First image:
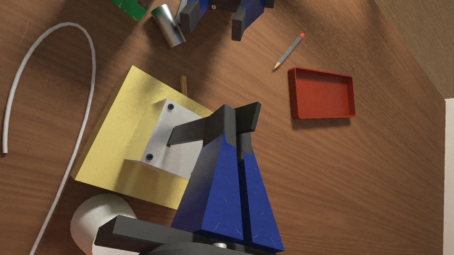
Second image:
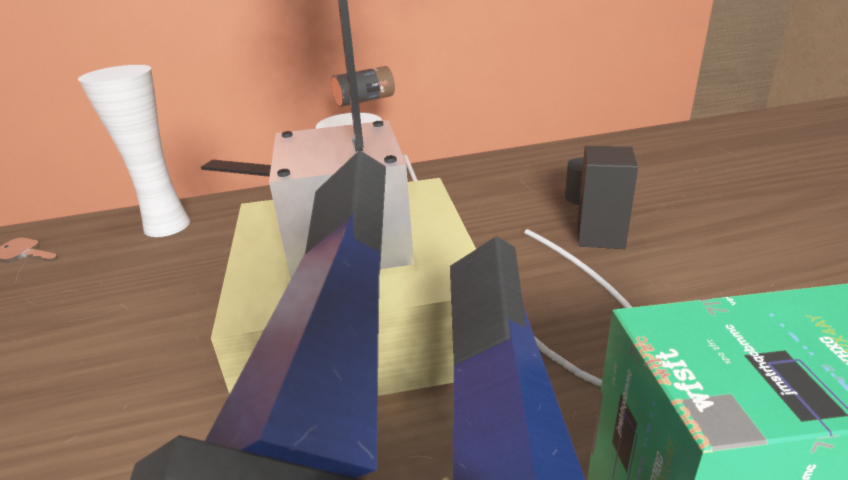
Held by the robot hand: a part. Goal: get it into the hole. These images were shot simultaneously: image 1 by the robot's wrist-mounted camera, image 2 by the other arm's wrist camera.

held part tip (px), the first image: (173, 135)
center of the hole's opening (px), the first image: (171, 137)
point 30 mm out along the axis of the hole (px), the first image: (188, 136)
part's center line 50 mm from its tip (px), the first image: (205, 128)
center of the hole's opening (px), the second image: (357, 144)
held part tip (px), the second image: (358, 140)
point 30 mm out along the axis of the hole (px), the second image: (349, 74)
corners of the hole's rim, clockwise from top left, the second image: (352, 138), (360, 137), (363, 150), (355, 151)
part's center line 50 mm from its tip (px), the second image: (344, 18)
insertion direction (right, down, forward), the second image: [0.06, 0.86, 0.51]
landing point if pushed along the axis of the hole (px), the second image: (359, 144)
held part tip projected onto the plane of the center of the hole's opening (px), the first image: (172, 135)
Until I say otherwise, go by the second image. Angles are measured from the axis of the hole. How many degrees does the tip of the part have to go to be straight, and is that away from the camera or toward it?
3.6°, toward the camera
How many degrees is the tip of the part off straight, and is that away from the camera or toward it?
3.6°, away from the camera
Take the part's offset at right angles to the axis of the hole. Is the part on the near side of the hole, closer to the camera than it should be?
Yes
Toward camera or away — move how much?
1.3 mm away from the camera.
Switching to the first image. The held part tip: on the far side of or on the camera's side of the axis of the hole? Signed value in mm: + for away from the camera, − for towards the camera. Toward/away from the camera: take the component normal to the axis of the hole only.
0.2
